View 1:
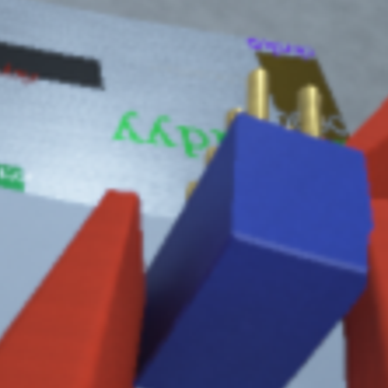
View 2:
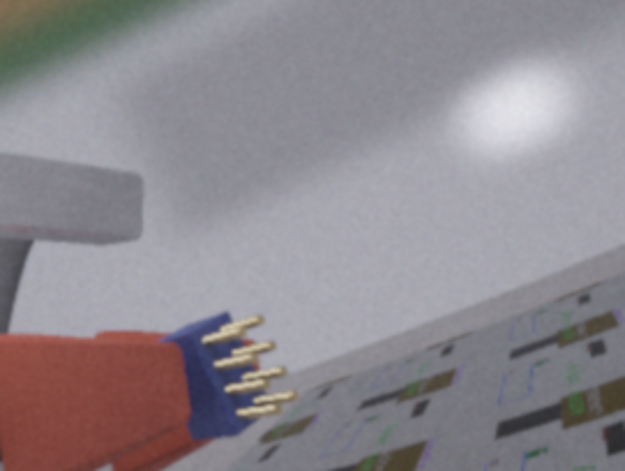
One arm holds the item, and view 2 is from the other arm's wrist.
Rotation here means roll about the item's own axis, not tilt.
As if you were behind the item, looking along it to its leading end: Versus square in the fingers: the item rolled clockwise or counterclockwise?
clockwise
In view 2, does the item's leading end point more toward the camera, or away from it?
toward
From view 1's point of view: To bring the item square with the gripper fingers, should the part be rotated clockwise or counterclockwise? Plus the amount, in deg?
counterclockwise, 22°
